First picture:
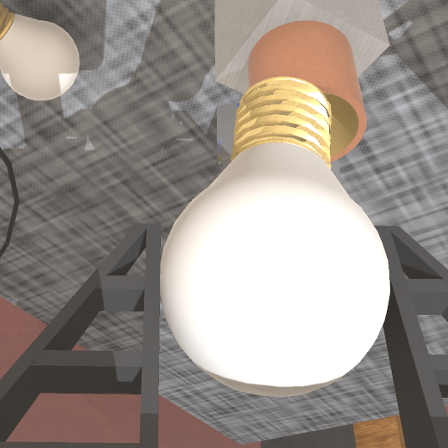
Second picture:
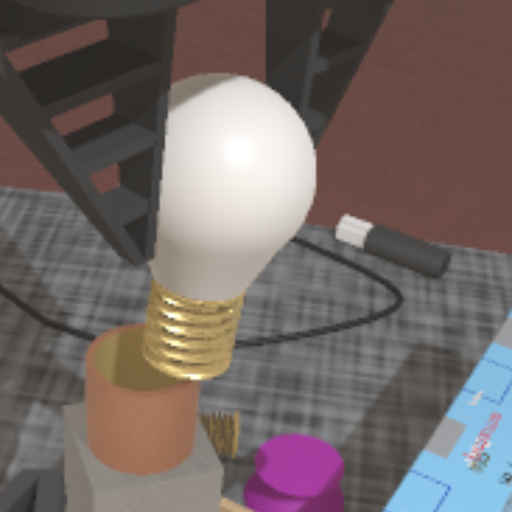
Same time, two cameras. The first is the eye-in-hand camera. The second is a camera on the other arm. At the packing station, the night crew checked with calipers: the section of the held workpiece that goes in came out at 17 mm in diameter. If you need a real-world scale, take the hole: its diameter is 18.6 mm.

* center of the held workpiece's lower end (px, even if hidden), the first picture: (283, 110)
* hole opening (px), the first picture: (308, 129)
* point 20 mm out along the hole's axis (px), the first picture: (318, 212)
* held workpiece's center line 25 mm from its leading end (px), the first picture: (276, 216)
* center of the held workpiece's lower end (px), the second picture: (186, 355)
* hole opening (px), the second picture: (143, 358)
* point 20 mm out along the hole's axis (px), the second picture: (147, 267)
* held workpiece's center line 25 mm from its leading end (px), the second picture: (206, 235)
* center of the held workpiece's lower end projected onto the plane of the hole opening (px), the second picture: (185, 360)
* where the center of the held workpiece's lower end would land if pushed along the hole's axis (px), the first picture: (283, 106)
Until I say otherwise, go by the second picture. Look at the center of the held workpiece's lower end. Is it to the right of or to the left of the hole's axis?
right
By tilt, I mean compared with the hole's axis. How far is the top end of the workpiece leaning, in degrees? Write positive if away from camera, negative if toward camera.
+4°
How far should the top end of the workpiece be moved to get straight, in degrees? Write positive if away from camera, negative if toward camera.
-4°
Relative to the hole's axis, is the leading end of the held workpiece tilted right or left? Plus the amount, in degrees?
5° left
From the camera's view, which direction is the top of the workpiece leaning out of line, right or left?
Right
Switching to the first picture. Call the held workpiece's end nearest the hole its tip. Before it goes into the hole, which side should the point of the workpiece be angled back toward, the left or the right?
It should be angled back toward the left.
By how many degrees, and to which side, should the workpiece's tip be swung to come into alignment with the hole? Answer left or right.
6 degrees, left
